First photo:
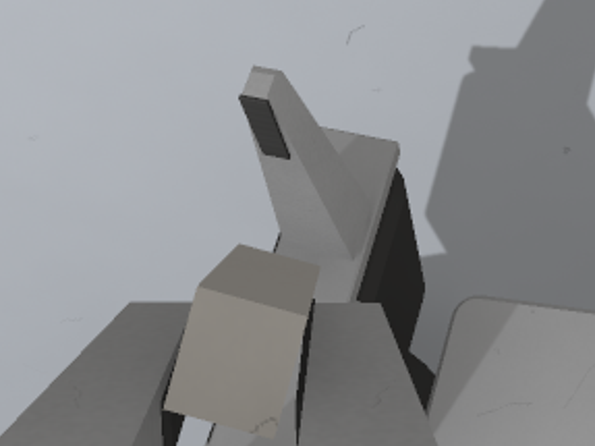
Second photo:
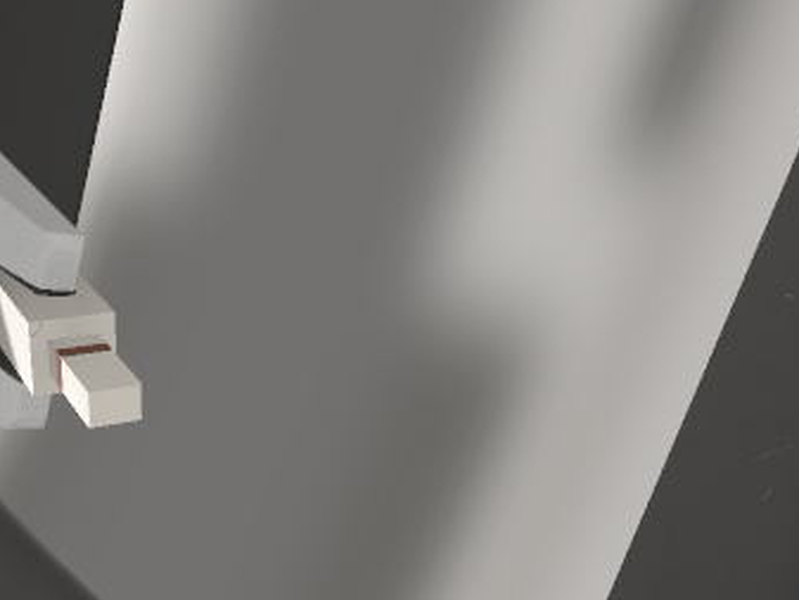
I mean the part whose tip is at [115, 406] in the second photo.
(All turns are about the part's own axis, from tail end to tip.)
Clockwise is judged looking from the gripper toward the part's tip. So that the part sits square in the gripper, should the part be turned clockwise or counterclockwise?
counterclockwise
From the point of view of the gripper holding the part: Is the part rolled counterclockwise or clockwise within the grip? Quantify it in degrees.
15 degrees clockwise
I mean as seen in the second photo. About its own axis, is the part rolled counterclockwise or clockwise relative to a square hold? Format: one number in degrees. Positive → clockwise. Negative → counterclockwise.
-15
